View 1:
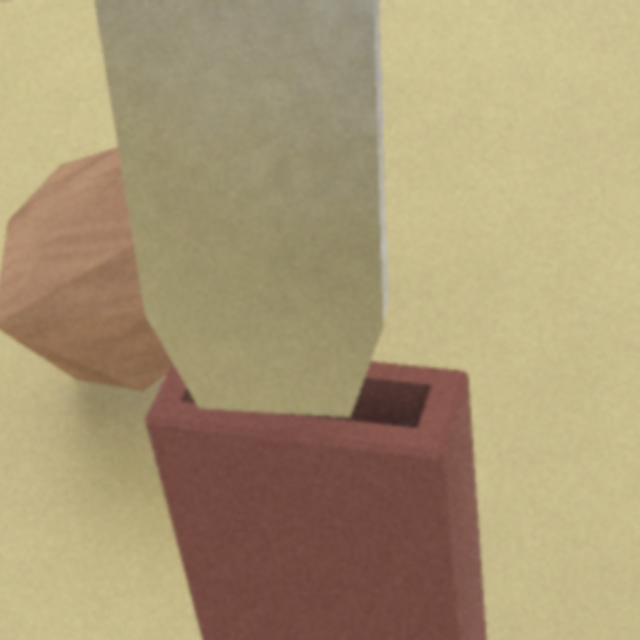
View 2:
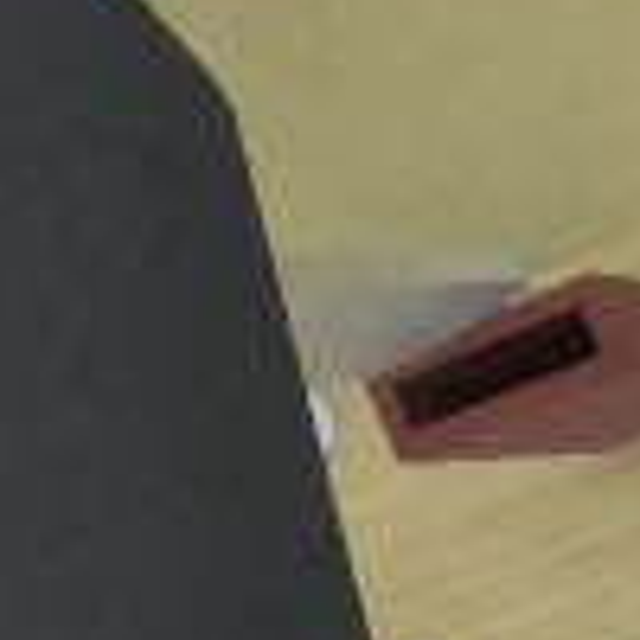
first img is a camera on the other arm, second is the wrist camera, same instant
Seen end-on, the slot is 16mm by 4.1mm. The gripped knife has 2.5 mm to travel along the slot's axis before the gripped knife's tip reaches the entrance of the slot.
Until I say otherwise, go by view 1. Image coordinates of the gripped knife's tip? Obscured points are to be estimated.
(275, 406)
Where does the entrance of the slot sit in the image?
(305, 393)
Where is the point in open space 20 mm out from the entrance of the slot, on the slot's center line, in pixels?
(262, 136)
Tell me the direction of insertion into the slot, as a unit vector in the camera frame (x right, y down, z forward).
[0.13, 0.69, 0.72]
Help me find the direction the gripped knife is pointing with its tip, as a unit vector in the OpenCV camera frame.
[0.06, 0.69, 0.72]
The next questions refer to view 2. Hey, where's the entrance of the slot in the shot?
(494, 369)
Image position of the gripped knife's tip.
(470, 317)
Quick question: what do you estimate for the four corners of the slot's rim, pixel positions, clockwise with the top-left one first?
(390, 383), (580, 304), (603, 354), (411, 432)
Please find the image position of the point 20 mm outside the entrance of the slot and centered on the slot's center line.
(425, 366)
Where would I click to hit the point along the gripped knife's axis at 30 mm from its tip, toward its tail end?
(337, 322)
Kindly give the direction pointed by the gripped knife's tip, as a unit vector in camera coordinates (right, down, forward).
[0.52, 0.11, 0.85]
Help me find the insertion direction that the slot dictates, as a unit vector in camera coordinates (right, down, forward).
[0.47, 0.15, 0.87]
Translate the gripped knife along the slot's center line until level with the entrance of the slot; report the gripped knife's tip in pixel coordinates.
(479, 317)
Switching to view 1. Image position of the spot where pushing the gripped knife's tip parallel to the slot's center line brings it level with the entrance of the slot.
(280, 435)
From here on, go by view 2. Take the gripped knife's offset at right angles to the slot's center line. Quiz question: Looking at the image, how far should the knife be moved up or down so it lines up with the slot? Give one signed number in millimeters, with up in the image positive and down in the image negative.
-3.9 mm
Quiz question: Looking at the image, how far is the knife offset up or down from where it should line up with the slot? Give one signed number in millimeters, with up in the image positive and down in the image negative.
+3.9 mm
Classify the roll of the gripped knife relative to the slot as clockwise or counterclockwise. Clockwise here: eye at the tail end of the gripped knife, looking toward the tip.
counterclockwise
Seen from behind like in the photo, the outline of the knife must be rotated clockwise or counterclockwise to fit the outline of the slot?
clockwise
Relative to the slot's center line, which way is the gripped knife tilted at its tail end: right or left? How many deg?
left, 3.0°
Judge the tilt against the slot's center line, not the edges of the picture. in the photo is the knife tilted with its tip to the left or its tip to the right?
right
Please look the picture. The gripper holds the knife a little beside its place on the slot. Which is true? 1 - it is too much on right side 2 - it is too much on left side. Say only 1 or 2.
2
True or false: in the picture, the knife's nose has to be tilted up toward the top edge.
False
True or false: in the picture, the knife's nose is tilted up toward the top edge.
True
